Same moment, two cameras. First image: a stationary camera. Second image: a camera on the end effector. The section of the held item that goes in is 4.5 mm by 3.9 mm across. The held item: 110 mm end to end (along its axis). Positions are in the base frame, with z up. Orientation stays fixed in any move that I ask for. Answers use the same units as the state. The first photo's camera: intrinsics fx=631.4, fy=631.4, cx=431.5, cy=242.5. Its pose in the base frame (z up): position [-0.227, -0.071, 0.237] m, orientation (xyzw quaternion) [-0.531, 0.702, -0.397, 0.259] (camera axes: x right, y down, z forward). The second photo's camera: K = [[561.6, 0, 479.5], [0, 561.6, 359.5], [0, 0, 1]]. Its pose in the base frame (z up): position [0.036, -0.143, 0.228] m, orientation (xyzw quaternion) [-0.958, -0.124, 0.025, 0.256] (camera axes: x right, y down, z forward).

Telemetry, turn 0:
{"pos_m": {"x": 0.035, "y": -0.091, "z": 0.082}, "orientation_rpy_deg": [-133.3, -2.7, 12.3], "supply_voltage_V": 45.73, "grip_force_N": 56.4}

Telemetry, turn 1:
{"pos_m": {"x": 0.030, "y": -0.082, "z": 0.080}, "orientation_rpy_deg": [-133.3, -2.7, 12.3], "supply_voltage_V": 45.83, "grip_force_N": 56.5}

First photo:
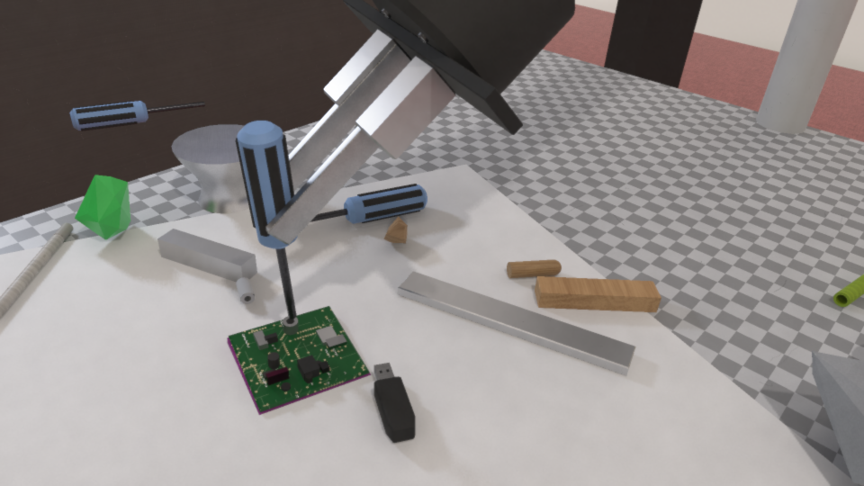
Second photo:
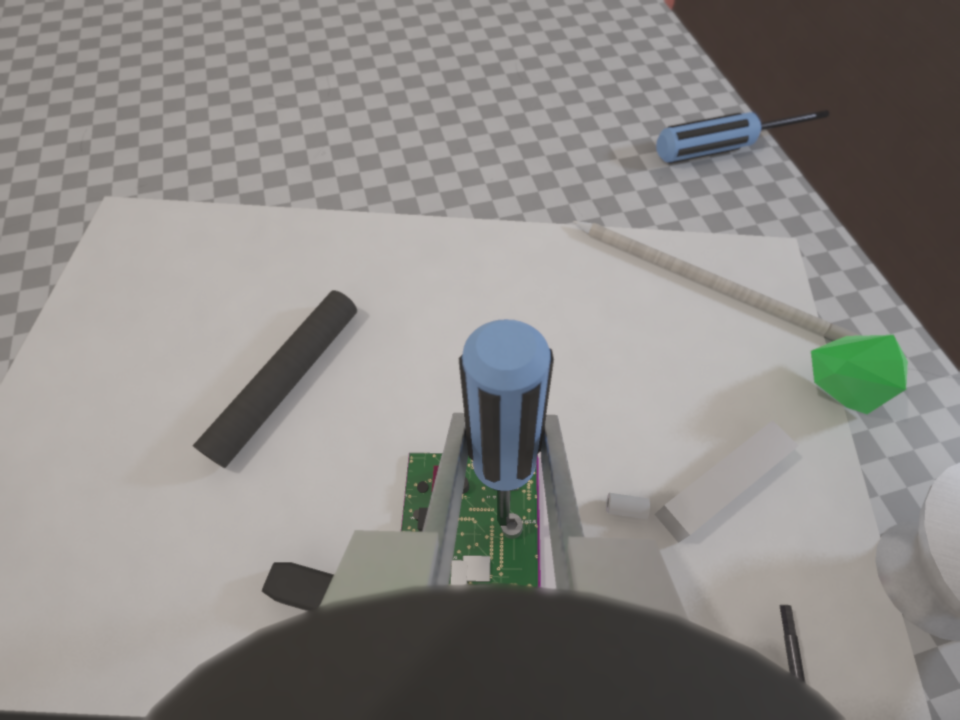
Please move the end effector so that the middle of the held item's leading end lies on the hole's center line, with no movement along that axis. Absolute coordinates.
{"x": 0.033, "y": -0.081, "z": 0.080}
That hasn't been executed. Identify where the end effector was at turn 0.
{"x": 0.035, "y": -0.091, "z": 0.082}
